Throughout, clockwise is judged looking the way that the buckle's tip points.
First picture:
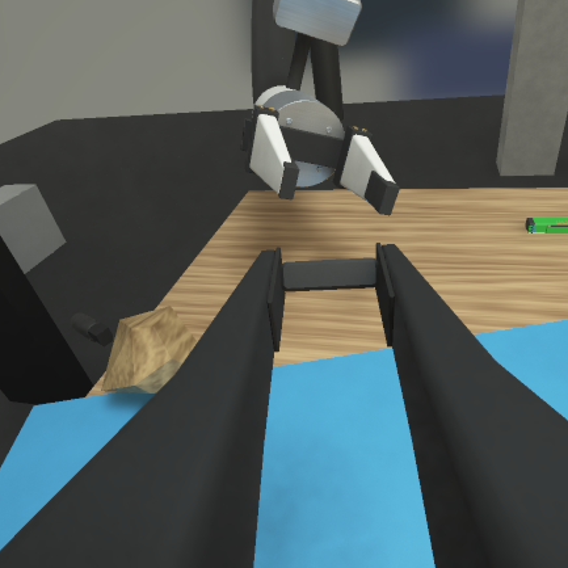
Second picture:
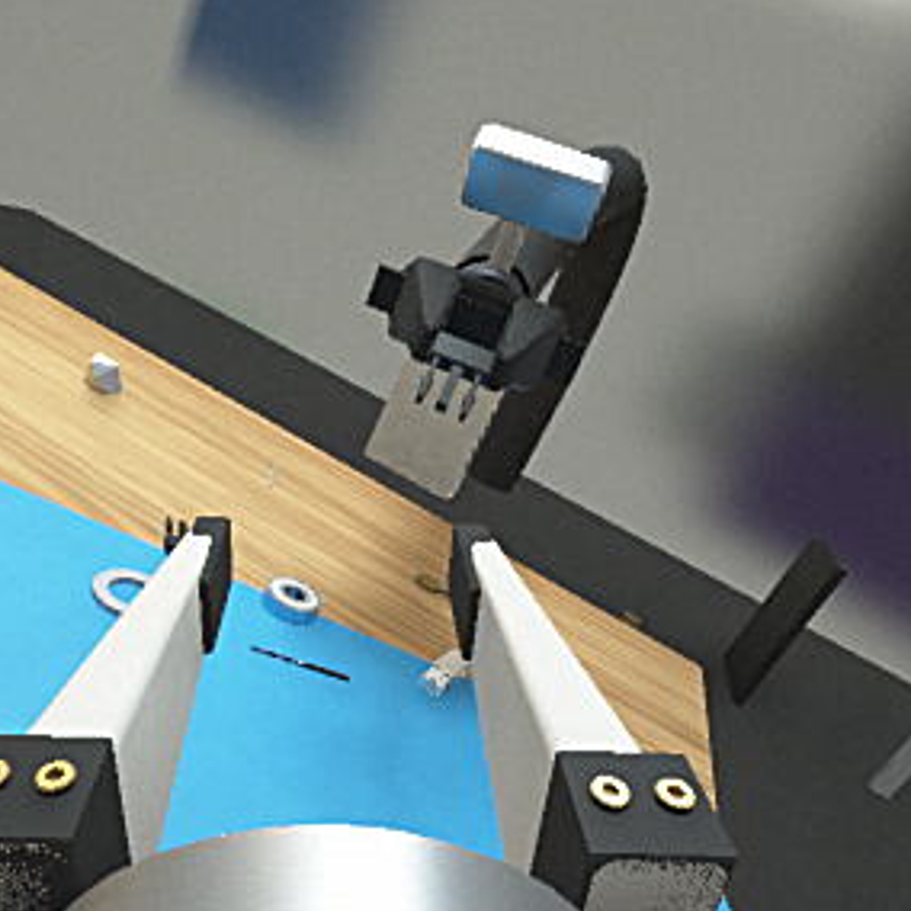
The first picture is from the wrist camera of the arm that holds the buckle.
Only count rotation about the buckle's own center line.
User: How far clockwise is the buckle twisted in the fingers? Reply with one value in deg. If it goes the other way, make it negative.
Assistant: 0
